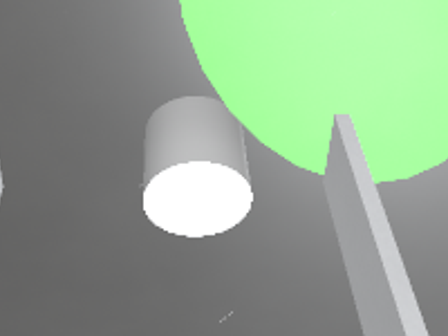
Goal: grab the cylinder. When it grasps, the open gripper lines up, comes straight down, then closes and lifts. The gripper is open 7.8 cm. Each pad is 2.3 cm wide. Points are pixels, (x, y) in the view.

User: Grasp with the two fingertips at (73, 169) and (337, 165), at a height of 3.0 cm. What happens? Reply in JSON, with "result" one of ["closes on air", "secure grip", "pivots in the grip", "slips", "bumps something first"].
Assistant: {"result": "closes on air"}
